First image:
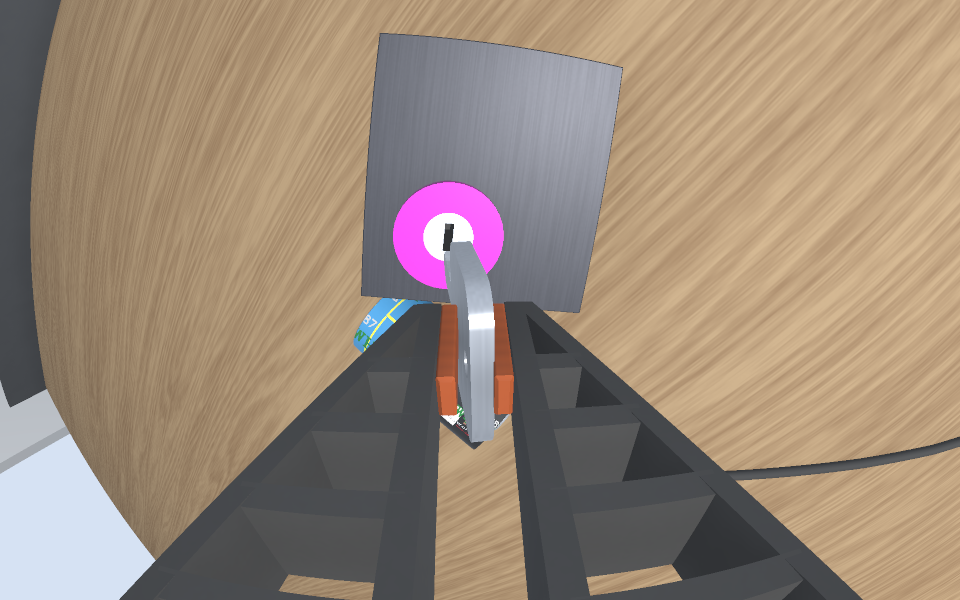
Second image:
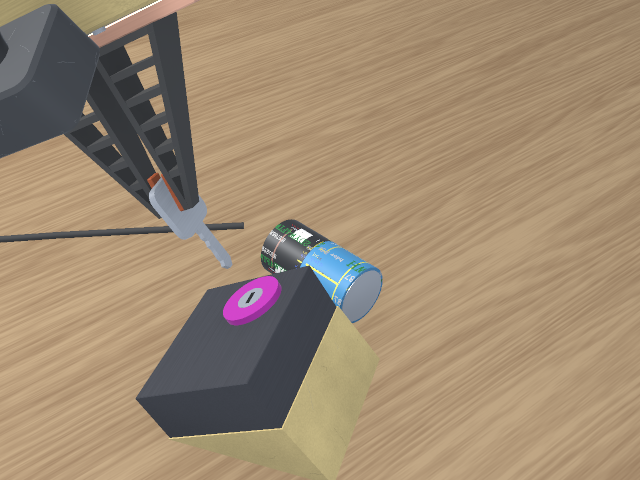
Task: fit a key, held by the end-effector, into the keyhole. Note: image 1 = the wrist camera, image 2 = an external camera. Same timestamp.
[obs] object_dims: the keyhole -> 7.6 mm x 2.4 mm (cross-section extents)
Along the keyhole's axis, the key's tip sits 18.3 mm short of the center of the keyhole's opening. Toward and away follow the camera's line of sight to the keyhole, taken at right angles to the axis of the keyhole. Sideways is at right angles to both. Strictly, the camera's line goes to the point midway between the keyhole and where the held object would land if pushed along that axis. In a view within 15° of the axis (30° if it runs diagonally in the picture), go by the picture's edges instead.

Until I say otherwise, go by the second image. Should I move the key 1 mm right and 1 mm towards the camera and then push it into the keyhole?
No. That move goes the wrong way. Swing the key's tail end 3° right and 3° towards the camera, pivoting on its tip. Turn it 8° clockwise, as seen from its tail end. Move the key 1 mm left and 1 mm towards the camera. Then guide it straight in.
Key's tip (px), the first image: x=448, y=261
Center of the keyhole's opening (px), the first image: x=448, y=237
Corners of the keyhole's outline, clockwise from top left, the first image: x=445, y=223, x=454, y=223, x=451, y=251, x=442, y=250
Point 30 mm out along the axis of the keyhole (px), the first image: x=450, y=275
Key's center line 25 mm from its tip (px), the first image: x=460, y=305
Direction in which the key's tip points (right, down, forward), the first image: [-0.15, -0.39, 0.91]
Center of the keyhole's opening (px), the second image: x=250, y=297
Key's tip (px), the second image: x=229, y=266
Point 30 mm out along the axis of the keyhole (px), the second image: x=214, y=248
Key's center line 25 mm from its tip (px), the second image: x=196, y=224
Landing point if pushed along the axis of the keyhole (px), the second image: x=251, y=296
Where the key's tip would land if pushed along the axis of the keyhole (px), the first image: x=447, y=240
